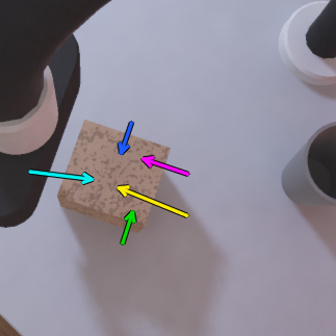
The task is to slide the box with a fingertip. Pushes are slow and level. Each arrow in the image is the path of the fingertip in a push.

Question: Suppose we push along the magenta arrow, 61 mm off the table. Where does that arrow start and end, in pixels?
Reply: From [187, 174] to [143, 159]

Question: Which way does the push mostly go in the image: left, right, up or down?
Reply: left

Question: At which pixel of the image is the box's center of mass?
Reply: [112, 179]

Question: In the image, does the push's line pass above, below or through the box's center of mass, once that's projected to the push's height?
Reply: Above it

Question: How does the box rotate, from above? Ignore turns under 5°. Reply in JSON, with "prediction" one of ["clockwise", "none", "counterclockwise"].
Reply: {"prediction": "counterclockwise"}
